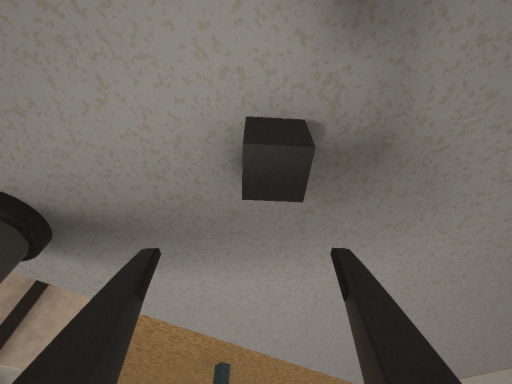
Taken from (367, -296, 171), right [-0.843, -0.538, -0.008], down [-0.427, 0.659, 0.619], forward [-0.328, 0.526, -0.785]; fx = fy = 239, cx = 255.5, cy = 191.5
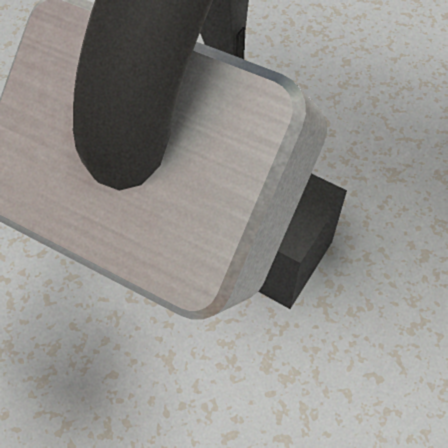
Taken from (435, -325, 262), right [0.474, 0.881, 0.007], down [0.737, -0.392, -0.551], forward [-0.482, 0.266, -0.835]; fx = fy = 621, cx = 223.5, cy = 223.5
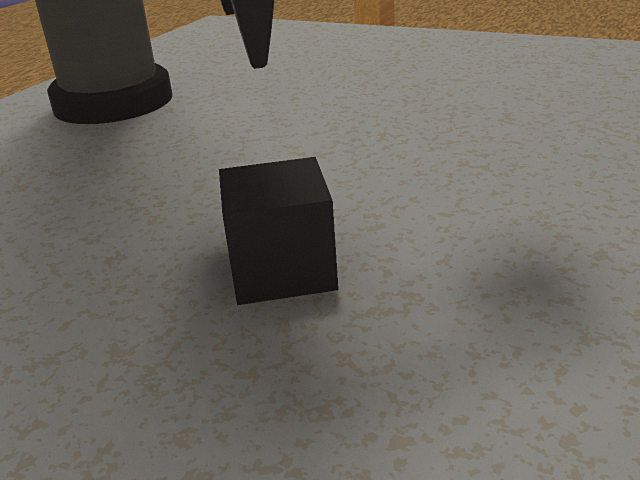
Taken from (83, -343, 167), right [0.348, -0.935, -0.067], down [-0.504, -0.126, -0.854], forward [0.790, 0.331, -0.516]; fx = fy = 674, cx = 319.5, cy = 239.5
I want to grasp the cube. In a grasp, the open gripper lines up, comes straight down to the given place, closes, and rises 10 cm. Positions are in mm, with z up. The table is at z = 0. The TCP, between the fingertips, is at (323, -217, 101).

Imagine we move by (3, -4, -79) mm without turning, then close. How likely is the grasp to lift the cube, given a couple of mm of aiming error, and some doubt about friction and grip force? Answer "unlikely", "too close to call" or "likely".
too close to call

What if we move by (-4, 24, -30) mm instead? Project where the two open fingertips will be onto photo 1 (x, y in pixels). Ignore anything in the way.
(170, 233) and (297, 233)

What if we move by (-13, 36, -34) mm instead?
(177, 244) and (295, 244)
